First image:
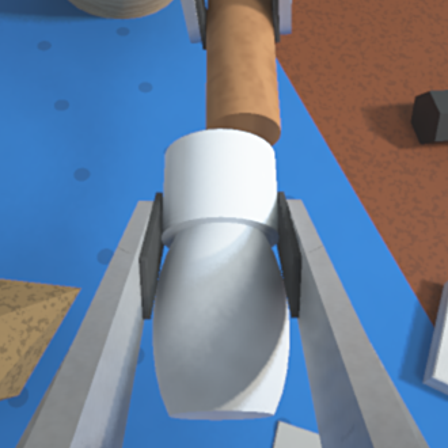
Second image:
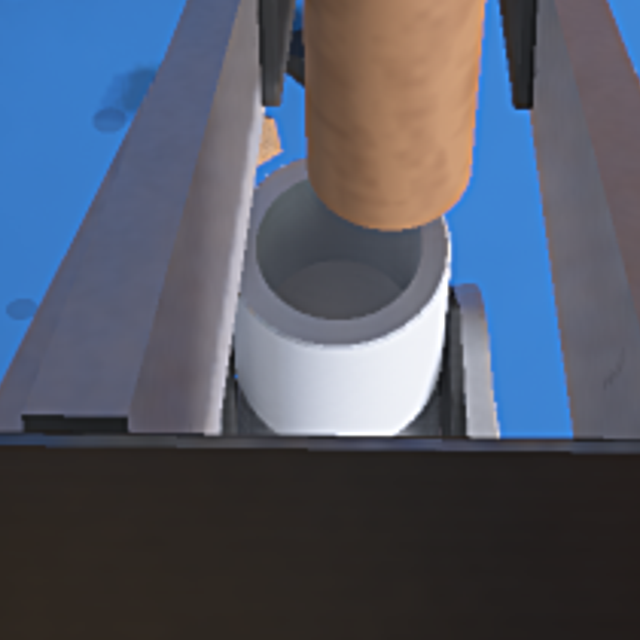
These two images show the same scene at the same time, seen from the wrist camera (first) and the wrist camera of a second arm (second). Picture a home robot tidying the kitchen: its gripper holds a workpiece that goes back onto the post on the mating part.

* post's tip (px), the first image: x=243, y=134
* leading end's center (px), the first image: x=219, y=157
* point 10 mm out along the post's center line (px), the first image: x=244, y=175
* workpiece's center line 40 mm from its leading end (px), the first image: x=221, y=367
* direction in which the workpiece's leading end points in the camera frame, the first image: [-0.01, -0.87, 0.49]
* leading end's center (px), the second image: x=339, y=242
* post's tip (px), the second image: x=388, y=159
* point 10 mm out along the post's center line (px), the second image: x=386, y=226
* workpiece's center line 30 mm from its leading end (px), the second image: x=337, y=408
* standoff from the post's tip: 7.5 mm
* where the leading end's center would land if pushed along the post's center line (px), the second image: x=339, y=191
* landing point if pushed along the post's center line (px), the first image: x=219, y=126
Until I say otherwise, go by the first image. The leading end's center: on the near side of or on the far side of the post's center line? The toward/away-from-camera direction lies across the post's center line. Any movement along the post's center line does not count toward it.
near side
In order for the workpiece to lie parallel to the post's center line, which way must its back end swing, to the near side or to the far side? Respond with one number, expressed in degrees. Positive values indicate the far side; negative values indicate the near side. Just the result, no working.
-2.1
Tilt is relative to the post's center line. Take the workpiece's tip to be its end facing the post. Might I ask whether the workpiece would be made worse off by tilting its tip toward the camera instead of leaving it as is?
Yes
